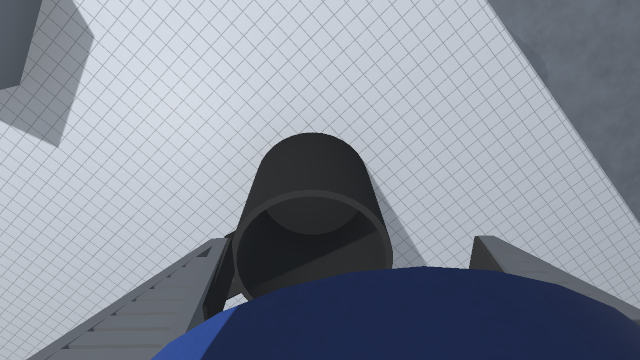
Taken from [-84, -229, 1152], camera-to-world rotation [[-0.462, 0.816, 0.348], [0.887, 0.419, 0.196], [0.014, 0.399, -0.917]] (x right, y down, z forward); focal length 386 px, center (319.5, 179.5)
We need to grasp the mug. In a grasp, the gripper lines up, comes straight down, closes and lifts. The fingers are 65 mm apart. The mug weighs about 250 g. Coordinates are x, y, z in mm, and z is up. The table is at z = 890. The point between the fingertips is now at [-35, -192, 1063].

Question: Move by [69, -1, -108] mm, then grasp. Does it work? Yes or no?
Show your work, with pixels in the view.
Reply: Open fingertips: [222, 235] and [332, 234]
Their height above the table: 65 mm
Way in: clear.
The fingers overlap it by 30 mm from their tips.
Width at the pads: 2 mm
Once gripped, the pads press on it head-on.
Weight: about 250 g
Center of mass: [304, 217], 35 mm horizontally from the middle of where it's gripped
The pads can hold that.
Answer: Yes

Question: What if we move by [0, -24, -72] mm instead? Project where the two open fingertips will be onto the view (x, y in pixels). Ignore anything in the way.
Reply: [214, 137] and [364, 136]

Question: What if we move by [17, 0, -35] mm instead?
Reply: [234, 233] and [409, 231]
